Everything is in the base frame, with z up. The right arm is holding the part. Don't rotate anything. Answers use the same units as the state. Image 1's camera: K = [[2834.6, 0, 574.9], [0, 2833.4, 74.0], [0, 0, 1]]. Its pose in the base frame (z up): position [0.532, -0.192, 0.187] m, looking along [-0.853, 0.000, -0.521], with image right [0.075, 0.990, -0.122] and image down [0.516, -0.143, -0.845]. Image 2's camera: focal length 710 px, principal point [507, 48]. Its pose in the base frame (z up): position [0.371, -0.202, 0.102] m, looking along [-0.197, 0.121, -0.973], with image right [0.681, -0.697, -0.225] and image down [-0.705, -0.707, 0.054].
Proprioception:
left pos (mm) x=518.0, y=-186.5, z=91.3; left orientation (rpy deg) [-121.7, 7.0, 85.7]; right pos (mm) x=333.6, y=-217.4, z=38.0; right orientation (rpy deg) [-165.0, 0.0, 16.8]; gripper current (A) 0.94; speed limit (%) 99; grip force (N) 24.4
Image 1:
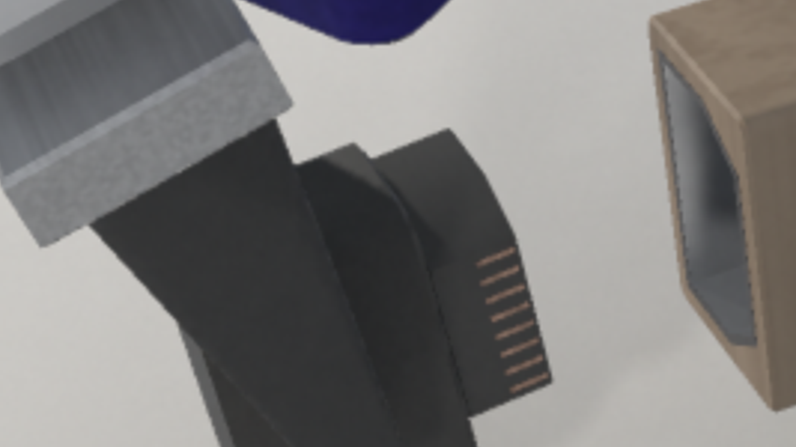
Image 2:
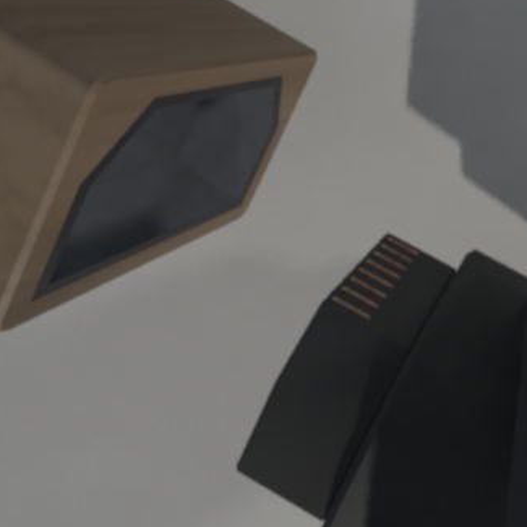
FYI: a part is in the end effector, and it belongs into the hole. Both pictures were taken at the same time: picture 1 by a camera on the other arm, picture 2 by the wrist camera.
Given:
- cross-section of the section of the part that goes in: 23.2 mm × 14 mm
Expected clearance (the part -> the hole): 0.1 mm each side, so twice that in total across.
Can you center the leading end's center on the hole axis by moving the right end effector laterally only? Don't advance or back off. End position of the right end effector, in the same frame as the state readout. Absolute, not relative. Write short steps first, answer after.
Now at x=333.6, y=-217.4, z=38.0
Move by x=9.0, y=2.7, z=5.7
x: 333.6 + 9.0 = 342.6
y: -217.4 + 2.7 = -214.7
z: 38.0 + 5.7 = 43.7
Final answer: x=342.6, y=-214.7, z=43.7
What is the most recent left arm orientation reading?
[-121.7, 7.0, 85.7]
